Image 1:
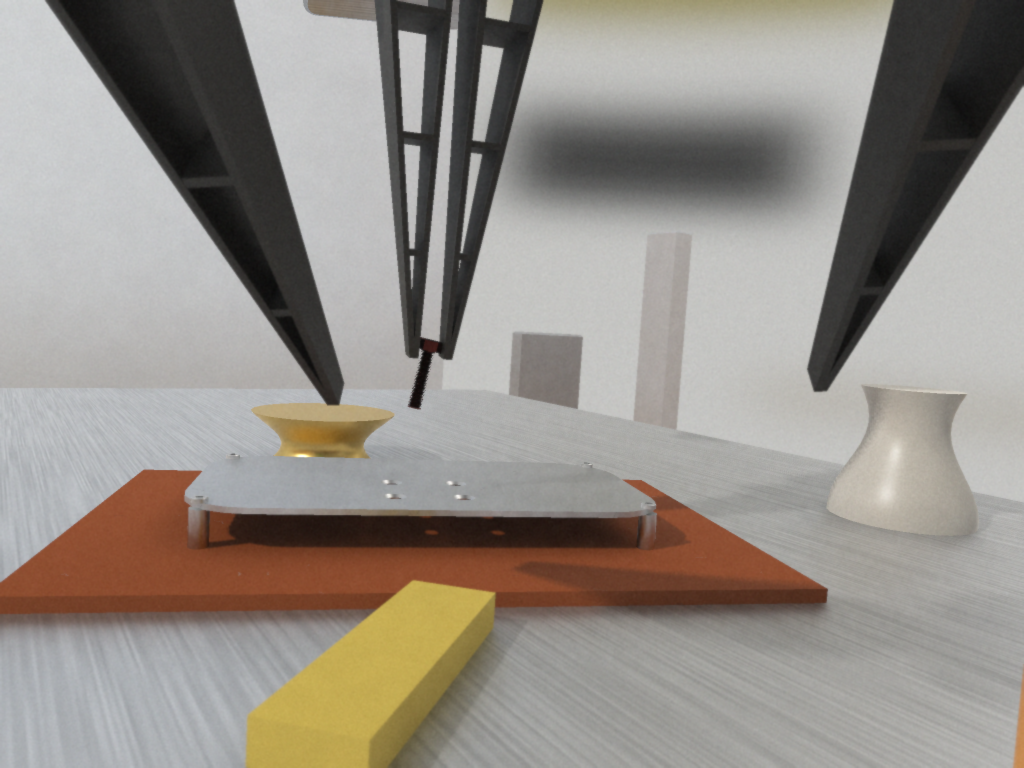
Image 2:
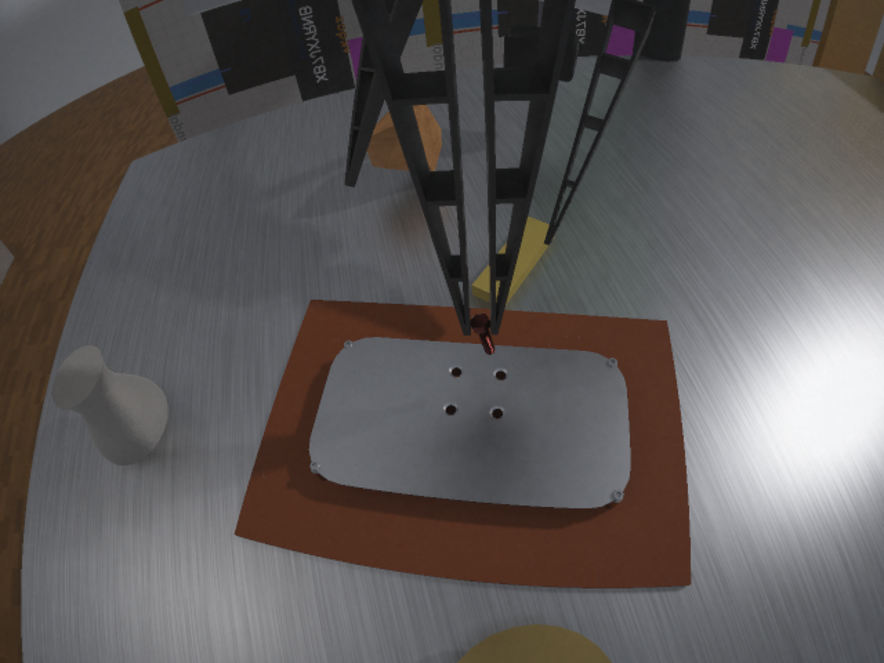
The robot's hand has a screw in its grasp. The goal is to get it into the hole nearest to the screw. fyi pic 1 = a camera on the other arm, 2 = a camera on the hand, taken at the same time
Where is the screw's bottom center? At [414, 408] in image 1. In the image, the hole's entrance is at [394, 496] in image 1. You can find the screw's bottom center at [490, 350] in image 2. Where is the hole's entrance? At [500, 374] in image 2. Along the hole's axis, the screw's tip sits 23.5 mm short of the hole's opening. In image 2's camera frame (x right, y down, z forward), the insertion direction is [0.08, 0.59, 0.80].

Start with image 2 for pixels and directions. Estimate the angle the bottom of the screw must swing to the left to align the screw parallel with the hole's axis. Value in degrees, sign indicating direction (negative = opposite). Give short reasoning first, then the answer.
Bottom at [490, 350]
10 mm back along its center line: [484, 335]
If it were straight, that would be at [490, 334]
The difference has a component of 5.4 px to the left
At about 2.84 px/mm, that's 5.4 / 2.84 = 1.9 mm
Its upper end leans asin(1.9 / 10) = 11° that way, so its bottom points to the right
=> 11
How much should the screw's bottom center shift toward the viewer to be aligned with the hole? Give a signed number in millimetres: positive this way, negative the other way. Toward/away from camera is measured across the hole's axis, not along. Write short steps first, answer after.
Image 2: bottom at [490, 350], hole at [500, 374]
Image 1: bottom at [414, 408], hole at [394, 496]
Let g be the gap along the axis, d the offset away from image 2's camera, and s the offset to the right in image 2
s ≈ -4.4 mm
In image 2 it looks 8.6 mm out along the axis: 0.5 g + 0.86 d + 0.02 s = 8.6
In image 1 it looks 23.9 mm out along the axis: 0.97 g - 0.22 d - 0.03 s = 23.9
Solving: g = 23.7 mm, d = -3.7 mm
=> -3.7
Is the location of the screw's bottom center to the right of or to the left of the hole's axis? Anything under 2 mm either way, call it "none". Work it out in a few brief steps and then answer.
Bottom at [490, 350], hole at [500, 374]
Gap along the axis ≈ 23.5 mm
Pushed straight in, it lands at [490, 381]
Its miss has a component of 10.6 px to the left
Scale that way ≈ 2.41 px/mm
Offset = 10.6 / 2.41 = 4.4 mm
=> left
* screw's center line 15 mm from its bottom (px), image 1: [427, 354]
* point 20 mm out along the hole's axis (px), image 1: [398, 422]
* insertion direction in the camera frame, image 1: [-0.06, 0.99, 0.08]
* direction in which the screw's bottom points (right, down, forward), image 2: [0.27, 0.57, 0.78]
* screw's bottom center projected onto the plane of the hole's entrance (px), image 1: [409, 493]
